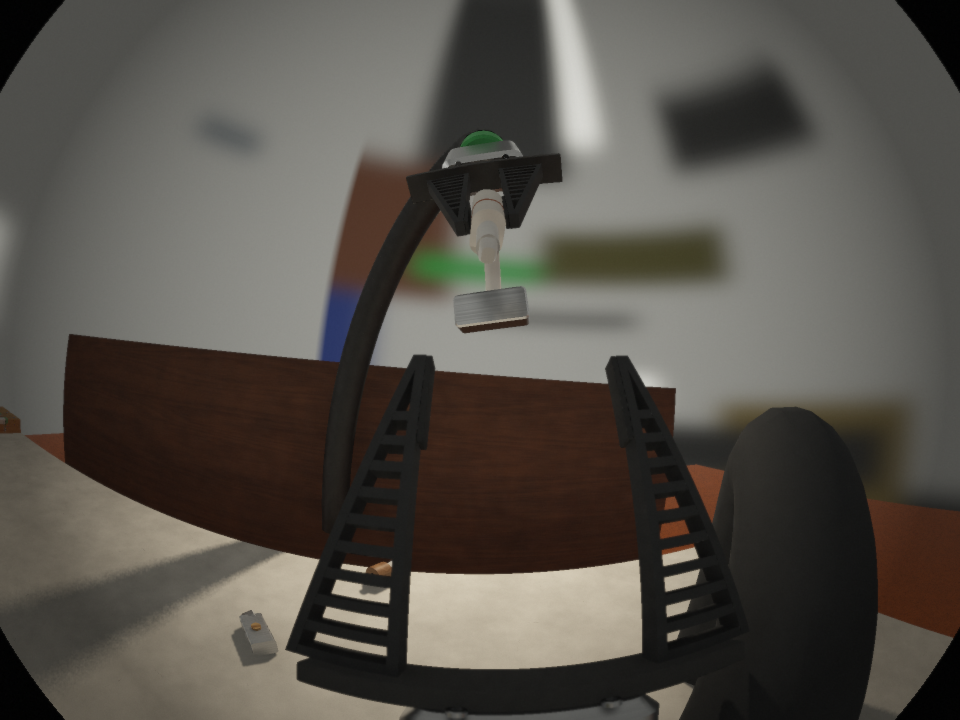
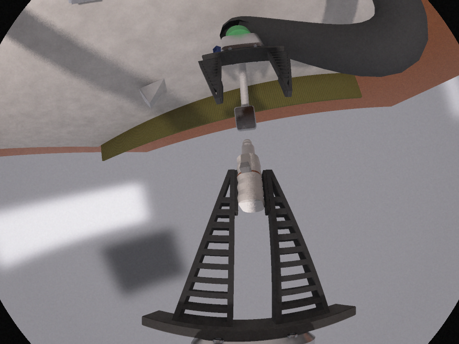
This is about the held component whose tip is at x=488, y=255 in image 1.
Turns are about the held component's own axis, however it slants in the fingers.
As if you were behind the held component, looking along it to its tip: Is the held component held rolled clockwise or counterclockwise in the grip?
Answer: Counterclockwise

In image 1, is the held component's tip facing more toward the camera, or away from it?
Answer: Toward
